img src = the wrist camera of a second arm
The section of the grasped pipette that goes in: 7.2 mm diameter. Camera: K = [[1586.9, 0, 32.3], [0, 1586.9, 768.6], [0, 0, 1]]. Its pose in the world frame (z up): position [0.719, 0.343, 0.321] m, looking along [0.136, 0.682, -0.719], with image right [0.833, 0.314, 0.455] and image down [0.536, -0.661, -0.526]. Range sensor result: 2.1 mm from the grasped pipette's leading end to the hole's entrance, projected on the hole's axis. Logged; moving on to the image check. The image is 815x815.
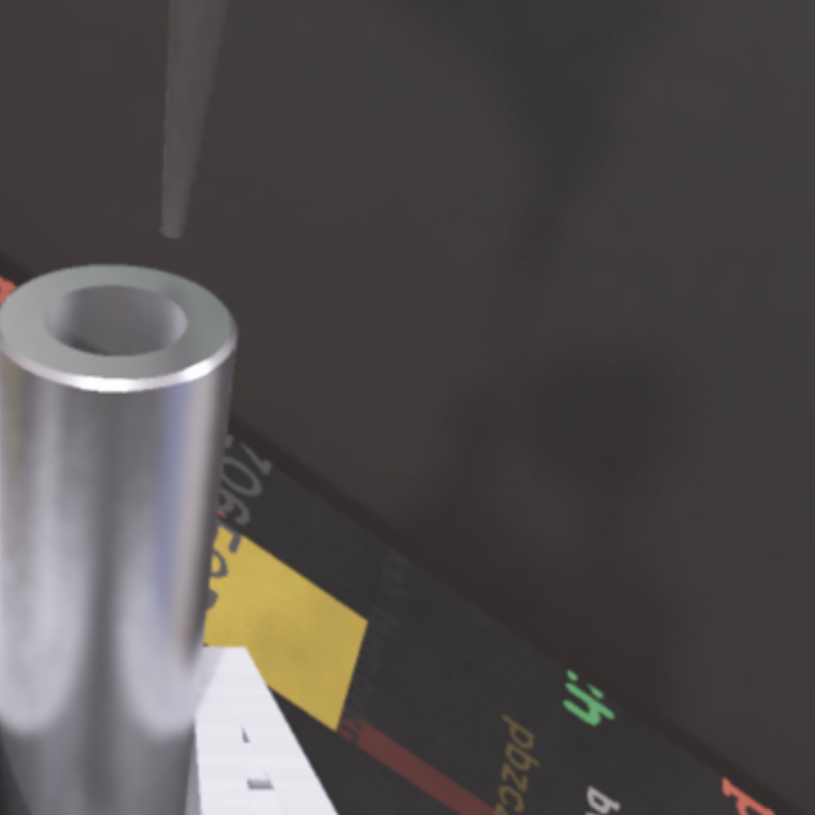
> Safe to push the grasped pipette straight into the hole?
Not yet. Swing the grasped pipette's rear end 2° to the left and 7° away from the viewer, pivoting on its tip. Shift the grasped pipette 3.1 mm to the left and 7.3 mm toward the viewer. Then slide it straight in.
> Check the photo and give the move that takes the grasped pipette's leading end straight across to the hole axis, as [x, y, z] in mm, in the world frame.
[-1.2, -7.9, -0.6]
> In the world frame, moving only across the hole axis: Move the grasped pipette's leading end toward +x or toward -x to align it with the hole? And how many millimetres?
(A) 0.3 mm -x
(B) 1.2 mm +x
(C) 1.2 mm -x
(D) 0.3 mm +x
C
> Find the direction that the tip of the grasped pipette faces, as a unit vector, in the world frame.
[0.41, 0.11, -0.91]
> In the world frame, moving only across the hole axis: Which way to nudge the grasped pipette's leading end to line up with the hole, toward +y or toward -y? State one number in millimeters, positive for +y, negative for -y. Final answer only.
-7.9
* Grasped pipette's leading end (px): [172, 231]
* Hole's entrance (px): [114, 319]
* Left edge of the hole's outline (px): [43, 316]
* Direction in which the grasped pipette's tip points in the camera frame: [-0.04, 0.62, 0.78]
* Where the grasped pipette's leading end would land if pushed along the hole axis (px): [170, 263]
